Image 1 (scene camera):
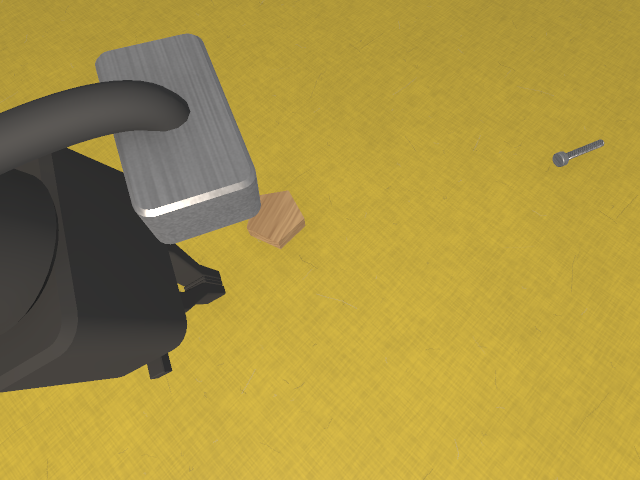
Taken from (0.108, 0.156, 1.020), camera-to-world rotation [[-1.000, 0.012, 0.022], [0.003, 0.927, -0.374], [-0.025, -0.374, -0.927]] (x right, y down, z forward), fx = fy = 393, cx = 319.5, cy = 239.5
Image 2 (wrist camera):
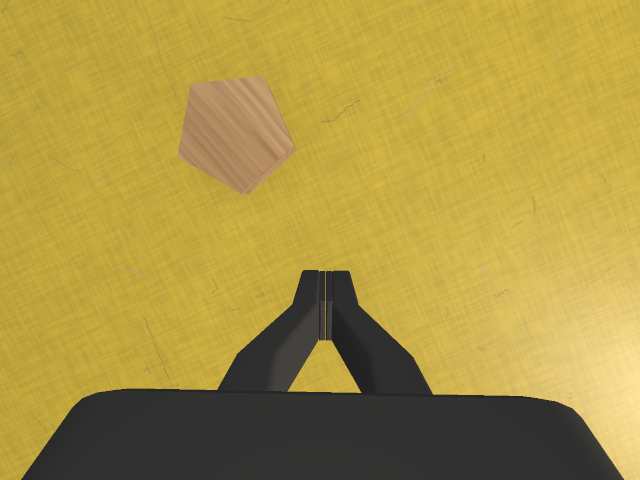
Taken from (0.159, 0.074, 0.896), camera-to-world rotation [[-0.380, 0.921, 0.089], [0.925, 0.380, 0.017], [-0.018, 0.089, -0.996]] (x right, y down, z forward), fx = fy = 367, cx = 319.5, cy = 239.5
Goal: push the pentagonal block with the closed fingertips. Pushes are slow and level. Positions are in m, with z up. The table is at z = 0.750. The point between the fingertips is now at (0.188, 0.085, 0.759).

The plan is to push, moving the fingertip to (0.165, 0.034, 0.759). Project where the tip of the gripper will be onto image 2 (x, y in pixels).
(221, 181)

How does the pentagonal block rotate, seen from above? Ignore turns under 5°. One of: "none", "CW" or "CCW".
CW
